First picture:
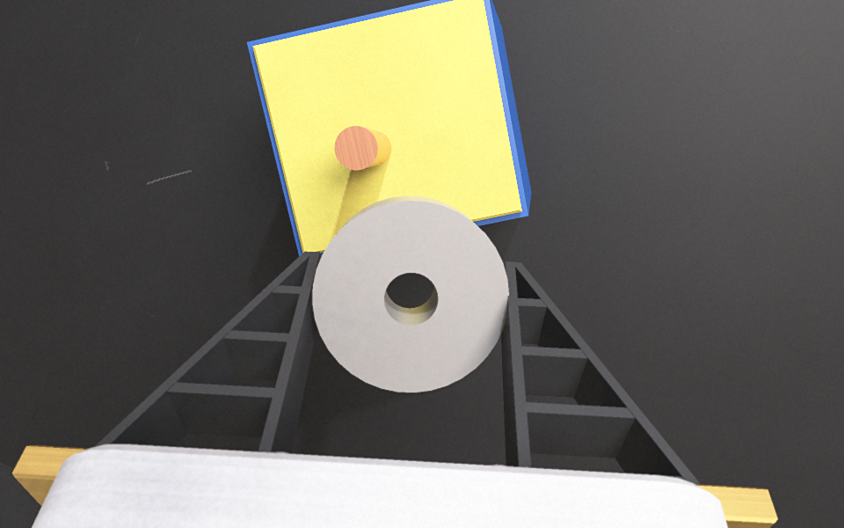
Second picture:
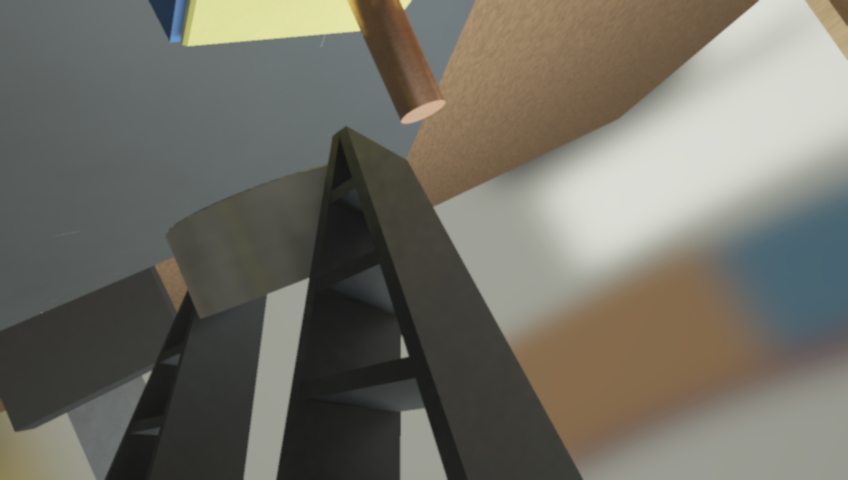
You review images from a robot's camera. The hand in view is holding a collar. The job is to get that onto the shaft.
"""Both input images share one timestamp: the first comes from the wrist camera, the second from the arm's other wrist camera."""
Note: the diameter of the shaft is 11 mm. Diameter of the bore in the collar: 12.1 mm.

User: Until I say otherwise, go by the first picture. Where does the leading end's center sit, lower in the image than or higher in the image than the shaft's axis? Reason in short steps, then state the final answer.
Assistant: Leading end at [409, 284], shaft at [356, 148]
Gap along the axis ≈ 8.1 mm
Pushed straight on, it lands at [411, 278]
Its miss has a component of 129.7 px toward the bottom of the picture
Scale that way ≈ 3.92 px/mm
Offset = 129.7 / 3.92 = 33.1 mm
Answer: Lower

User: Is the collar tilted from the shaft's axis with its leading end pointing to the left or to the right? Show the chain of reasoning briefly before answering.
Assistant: Leading end at [409, 284]
10 mm back along its center line: [410, 293]
If it were straight, that would be at [407, 293]
The difference has a component of 2.9 px to the right
At about 4.32 px/mm, that's 2.9 / 4.32 = 0.7 mm
Its rear end leans asin(0.7 / 10) = 4° that way, so its leading end points to the left
Answer: Left
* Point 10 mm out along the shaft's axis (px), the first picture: [350, 148]
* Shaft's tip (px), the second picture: [423, 112]
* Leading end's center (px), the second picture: [286, 197]
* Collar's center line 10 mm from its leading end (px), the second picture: [305, 244]
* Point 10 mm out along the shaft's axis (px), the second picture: [441, 152]
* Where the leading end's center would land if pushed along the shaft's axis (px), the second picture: [269, 159]
